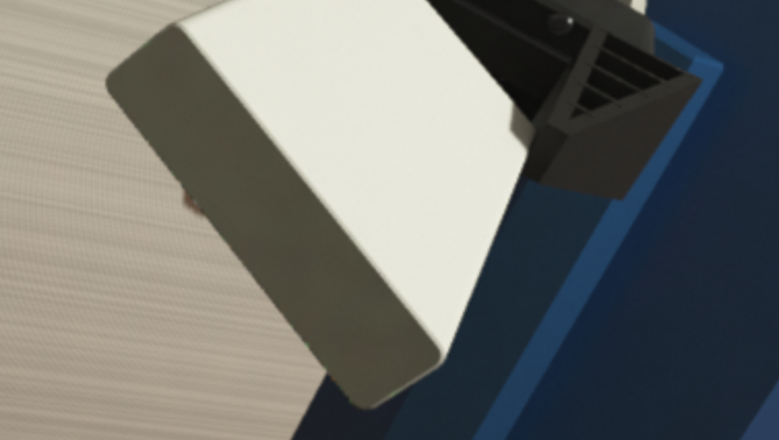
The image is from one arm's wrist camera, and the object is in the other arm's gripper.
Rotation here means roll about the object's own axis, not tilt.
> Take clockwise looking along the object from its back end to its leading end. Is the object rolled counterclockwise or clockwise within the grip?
Counterclockwise
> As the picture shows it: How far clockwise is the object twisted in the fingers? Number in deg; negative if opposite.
+21
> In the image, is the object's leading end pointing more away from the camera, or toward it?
Toward
